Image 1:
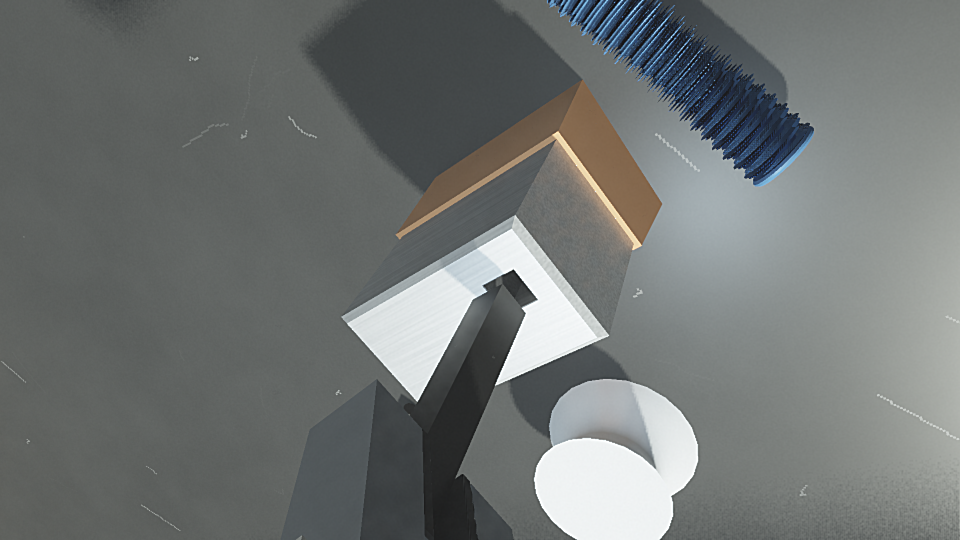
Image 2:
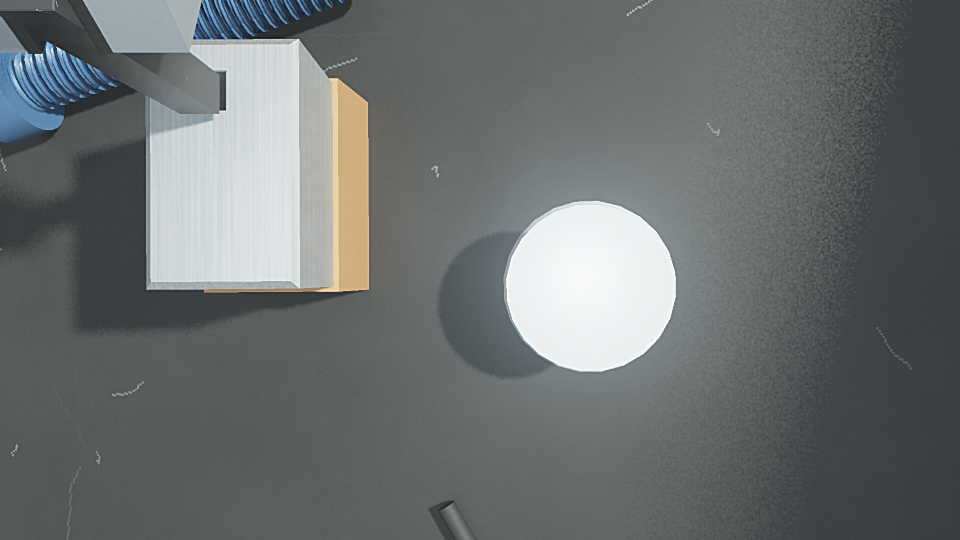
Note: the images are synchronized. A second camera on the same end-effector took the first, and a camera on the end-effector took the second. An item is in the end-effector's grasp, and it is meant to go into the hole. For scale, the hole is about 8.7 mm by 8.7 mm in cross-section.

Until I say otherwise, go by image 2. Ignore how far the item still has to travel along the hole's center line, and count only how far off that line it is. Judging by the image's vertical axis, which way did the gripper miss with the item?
Down
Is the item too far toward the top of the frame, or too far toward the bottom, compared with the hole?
Too far toward the bottom
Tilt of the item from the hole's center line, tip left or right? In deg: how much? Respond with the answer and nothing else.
0 degrees
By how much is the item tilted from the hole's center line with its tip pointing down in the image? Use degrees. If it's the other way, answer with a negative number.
0
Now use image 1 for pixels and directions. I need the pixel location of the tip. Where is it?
(499, 305)
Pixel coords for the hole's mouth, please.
(510, 292)
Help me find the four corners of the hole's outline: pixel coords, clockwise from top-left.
(483, 285), (513, 269), (537, 299), (507, 314)
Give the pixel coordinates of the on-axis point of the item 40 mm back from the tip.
(436, 435)
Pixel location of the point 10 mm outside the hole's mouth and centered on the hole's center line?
(497, 319)
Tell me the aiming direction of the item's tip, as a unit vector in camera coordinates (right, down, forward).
[0.29, -0.53, 0.80]
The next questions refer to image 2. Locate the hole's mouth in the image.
(205, 90)
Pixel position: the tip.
(200, 94)
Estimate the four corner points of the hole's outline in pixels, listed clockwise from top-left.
(186, 71), (225, 70), (225, 110), (186, 110)
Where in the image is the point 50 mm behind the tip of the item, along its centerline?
(82, 18)
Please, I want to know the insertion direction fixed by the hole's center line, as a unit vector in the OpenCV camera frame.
[0.00, 0.01, 1.00]
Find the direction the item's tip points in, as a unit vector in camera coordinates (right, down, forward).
[0.00, 0.01, 1.00]
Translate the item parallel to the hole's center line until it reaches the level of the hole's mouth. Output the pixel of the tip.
(206, 98)
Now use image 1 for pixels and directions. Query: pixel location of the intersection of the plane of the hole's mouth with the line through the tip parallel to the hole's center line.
(504, 296)
